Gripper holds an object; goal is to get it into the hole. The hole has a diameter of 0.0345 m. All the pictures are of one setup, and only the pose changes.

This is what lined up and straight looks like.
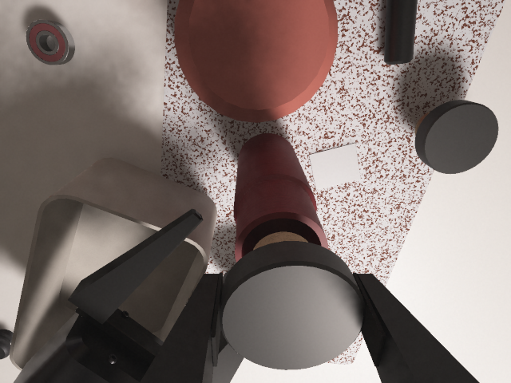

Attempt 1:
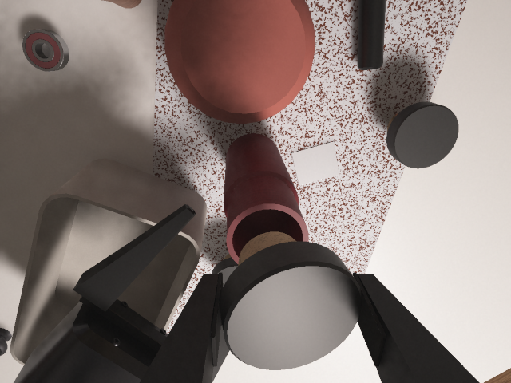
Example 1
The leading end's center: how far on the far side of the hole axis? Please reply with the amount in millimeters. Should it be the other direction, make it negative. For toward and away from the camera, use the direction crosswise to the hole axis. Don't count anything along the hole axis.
-5.8

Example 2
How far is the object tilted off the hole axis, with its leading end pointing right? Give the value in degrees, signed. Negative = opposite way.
-9

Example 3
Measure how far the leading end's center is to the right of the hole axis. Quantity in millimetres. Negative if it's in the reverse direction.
-0.7
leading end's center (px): (269, 258)
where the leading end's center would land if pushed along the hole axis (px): (264, 230)

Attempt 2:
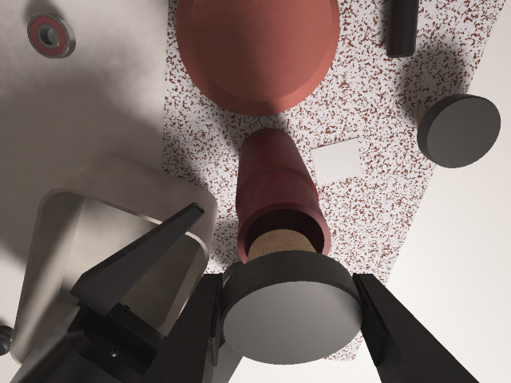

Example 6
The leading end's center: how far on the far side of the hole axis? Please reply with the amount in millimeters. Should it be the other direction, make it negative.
0.7

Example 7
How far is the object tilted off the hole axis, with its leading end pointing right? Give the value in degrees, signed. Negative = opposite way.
0

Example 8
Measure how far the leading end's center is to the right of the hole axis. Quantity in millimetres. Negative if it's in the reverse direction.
-2.1
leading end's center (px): (280, 253)
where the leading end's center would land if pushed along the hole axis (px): (279, 246)

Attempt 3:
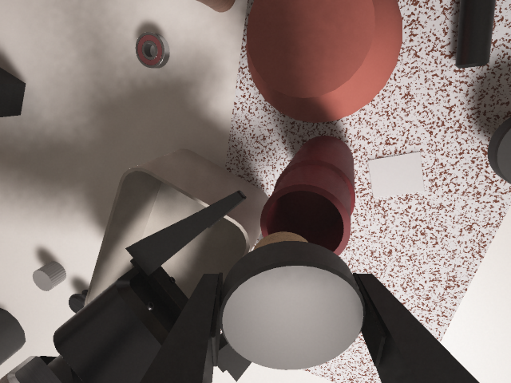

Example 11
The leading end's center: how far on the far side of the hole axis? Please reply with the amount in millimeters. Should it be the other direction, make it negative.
9.8

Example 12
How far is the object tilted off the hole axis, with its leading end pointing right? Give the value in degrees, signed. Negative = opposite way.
-18

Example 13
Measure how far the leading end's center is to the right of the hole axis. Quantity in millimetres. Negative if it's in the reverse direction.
-4.1
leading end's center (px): (282, 258)
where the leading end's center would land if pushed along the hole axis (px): (288, 242)

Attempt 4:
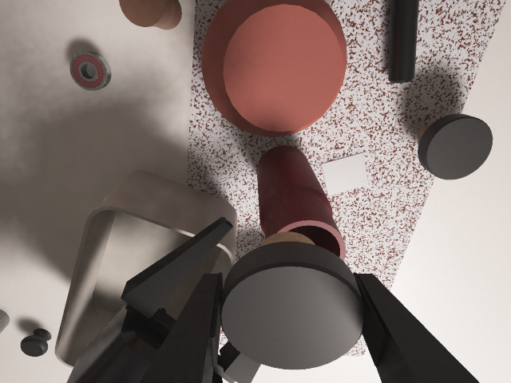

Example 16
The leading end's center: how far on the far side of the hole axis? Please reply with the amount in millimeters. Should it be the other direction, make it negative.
-18.1

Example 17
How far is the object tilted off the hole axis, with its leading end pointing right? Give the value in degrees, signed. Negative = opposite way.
4

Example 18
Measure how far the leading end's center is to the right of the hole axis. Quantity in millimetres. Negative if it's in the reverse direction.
-8.5
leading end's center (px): (287, 258)
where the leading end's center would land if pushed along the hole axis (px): (282, 228)

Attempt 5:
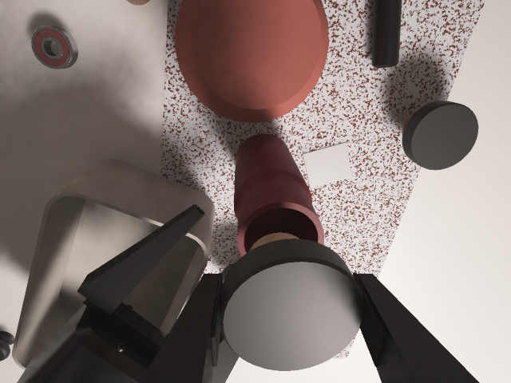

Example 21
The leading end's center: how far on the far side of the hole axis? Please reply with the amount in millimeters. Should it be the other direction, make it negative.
-0.8

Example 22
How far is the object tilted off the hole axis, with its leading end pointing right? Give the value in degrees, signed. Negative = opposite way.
-2

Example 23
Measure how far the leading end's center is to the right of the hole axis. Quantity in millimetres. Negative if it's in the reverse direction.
-3.0
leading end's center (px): (277, 259)
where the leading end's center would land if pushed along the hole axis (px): (274, 241)

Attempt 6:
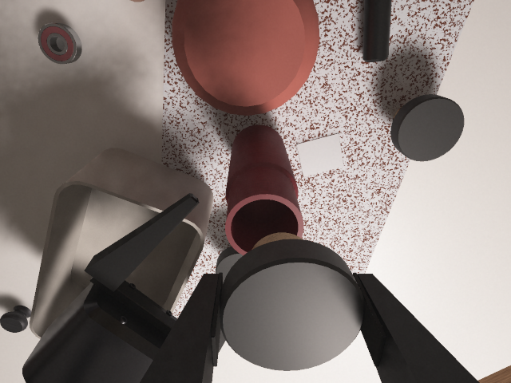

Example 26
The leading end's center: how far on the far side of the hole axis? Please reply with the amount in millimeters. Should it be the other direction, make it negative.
-3.9

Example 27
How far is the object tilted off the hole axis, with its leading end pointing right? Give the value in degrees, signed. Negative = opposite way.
-2

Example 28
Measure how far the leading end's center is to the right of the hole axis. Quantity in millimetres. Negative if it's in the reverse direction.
5.8
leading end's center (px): (280, 259)
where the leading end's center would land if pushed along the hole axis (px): (275, 221)

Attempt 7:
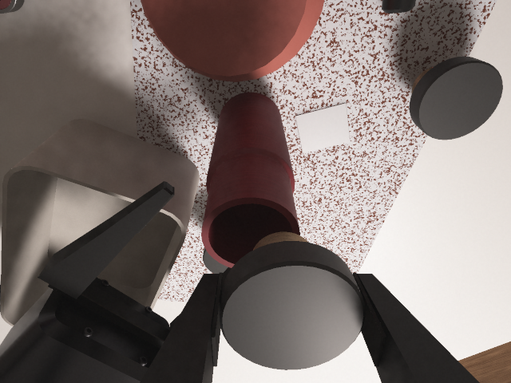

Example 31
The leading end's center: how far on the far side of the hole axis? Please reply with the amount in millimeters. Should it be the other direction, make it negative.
10.6

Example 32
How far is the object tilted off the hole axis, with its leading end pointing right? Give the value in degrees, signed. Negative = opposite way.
-1

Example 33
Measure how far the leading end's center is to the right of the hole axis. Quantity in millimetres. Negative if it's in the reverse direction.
12.6
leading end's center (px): (282, 258)
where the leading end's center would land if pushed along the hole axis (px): (281, 254)
